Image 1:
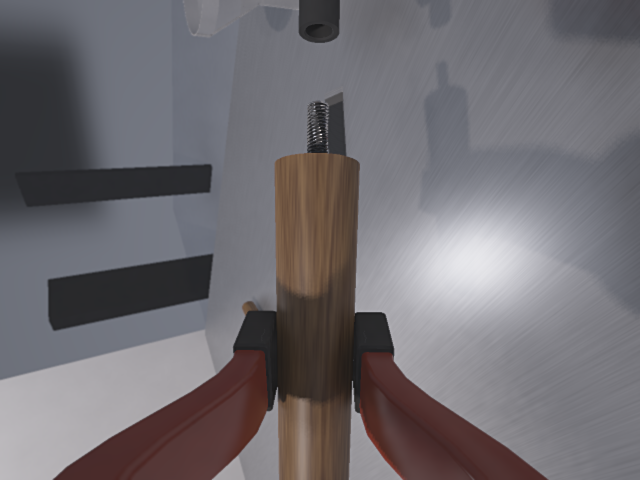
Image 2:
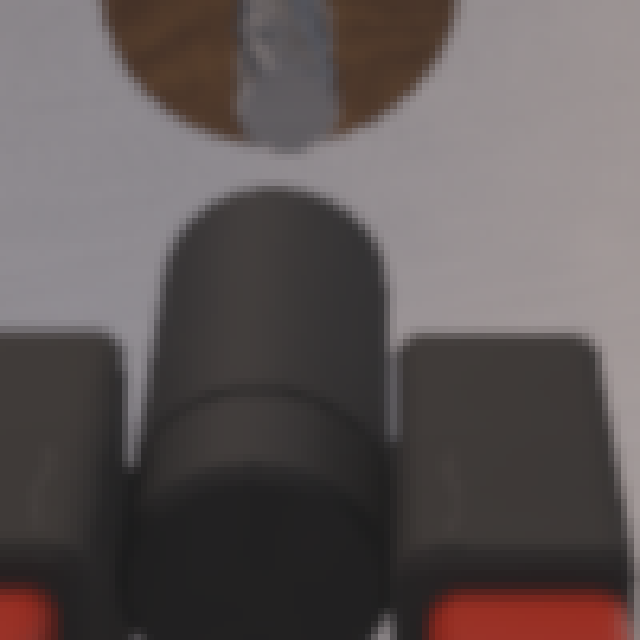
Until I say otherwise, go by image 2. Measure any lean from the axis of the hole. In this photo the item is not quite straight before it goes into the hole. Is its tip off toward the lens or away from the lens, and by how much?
Away from the lens, 2°

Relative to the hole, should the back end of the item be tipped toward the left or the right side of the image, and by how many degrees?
Toward the right side, 3 degrees

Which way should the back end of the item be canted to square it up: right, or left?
It should be canted right.
